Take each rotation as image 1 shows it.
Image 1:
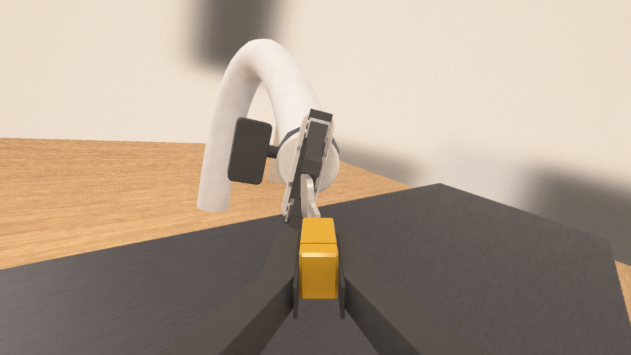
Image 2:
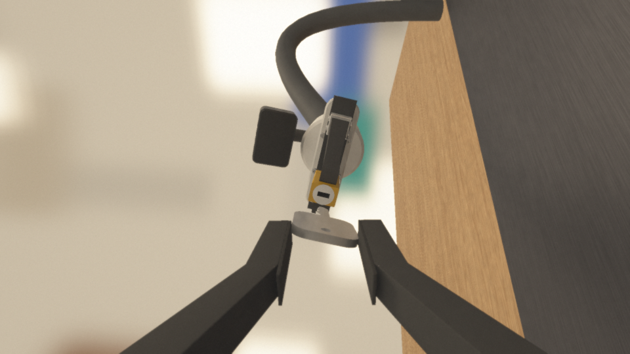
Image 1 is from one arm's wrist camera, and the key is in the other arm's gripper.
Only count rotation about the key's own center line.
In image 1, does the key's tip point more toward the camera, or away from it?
toward
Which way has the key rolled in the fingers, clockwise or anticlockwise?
anticlockwise
